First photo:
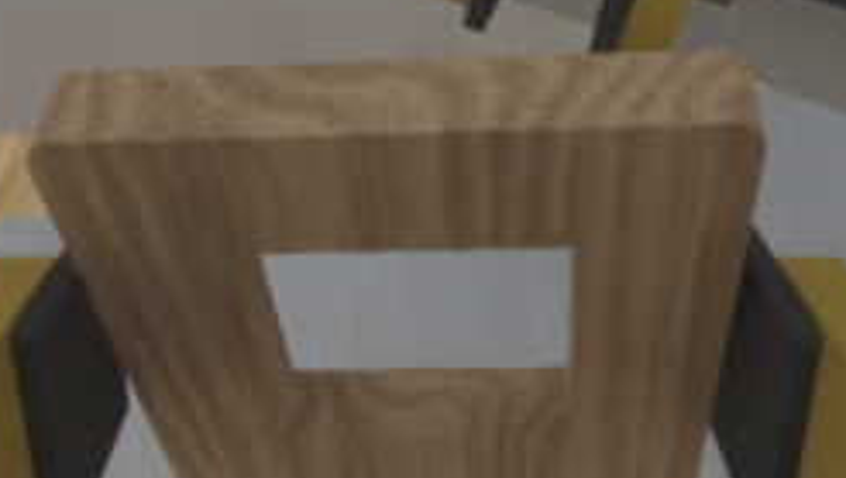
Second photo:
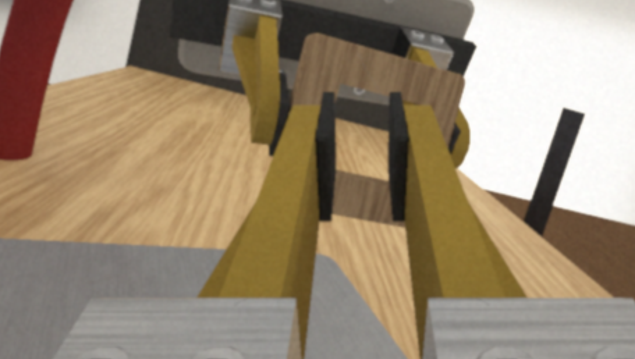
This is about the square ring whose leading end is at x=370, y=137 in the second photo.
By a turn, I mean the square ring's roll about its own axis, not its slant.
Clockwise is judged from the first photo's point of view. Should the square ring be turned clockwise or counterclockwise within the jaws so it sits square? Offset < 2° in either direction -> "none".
clockwise

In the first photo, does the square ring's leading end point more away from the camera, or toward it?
away
